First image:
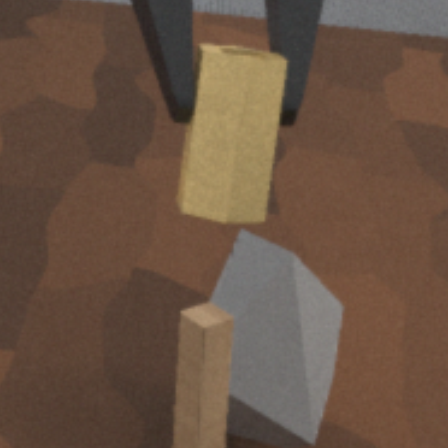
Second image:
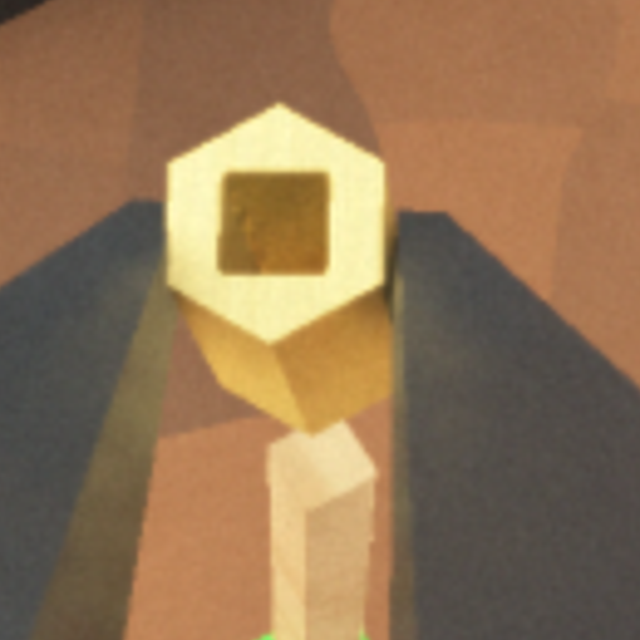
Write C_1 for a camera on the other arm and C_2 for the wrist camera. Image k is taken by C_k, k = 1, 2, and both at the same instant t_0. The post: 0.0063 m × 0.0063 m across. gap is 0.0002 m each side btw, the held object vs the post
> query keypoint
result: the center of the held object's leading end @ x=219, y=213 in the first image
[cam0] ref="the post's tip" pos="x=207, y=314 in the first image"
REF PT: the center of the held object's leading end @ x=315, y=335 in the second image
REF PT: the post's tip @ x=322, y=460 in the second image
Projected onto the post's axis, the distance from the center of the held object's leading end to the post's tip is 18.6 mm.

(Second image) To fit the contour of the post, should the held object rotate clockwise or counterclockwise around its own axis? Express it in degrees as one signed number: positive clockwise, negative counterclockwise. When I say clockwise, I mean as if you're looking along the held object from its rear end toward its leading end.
-33.7
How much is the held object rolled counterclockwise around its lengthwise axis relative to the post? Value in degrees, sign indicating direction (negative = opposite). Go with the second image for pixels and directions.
-33.7
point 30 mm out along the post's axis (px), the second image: x=326, y=284
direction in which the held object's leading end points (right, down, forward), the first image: [-0.12, 0.99, 0.11]
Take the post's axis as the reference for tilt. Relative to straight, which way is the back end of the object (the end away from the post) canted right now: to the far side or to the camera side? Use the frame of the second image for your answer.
Camera side
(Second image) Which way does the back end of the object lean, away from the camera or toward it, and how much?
Toward the camera, 10.5 degrees.
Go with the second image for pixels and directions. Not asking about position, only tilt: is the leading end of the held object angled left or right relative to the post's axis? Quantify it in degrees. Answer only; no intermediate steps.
right, 5.6°
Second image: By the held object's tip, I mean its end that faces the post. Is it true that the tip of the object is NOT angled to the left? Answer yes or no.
yes
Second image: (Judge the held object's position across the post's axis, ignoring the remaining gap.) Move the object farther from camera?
No
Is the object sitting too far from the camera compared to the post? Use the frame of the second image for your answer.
Yes
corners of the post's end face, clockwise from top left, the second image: x=266, y=447, x=335, y=409, x=378, y=473, x=308, y=512
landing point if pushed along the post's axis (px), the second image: x=313, y=439
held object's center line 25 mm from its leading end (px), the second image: x=275, y=225
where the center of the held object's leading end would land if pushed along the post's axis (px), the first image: x=212, y=320
